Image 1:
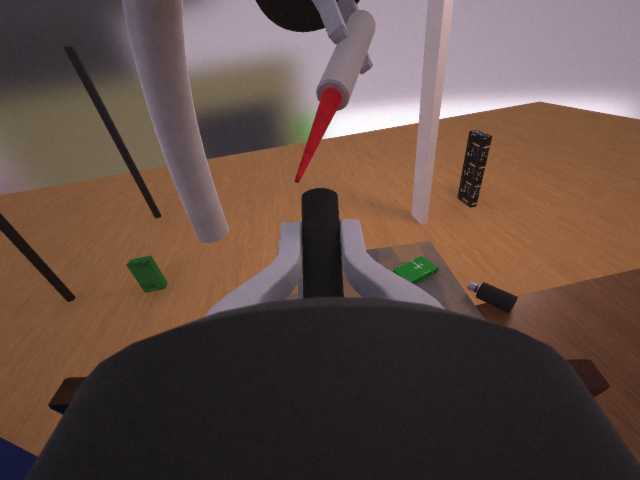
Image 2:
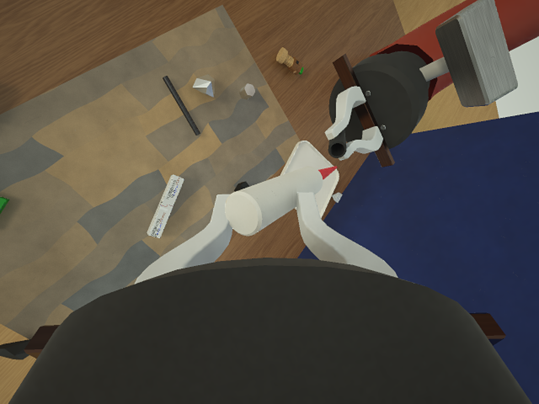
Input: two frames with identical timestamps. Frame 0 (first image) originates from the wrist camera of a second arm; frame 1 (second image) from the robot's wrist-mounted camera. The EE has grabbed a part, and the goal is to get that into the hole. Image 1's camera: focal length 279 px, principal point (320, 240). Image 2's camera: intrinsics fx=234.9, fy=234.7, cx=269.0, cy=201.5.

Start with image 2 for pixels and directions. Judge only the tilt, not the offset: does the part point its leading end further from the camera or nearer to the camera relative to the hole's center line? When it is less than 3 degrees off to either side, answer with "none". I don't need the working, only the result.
Further
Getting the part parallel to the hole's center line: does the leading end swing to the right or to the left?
Left
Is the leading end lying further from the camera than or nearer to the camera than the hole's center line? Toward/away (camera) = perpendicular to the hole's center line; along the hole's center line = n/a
Further
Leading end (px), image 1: (296, 181)
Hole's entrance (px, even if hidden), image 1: (319, 196)
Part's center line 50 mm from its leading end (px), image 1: (330, 100)
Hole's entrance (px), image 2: (337, 149)
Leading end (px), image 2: (336, 167)
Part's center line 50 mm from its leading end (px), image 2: (311, 179)
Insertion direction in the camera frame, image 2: [0.24, -0.49, 0.84]
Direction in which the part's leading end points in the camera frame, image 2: [0.52, -0.26, 0.81]
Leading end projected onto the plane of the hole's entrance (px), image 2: (336, 162)
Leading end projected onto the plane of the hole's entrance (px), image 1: (297, 203)
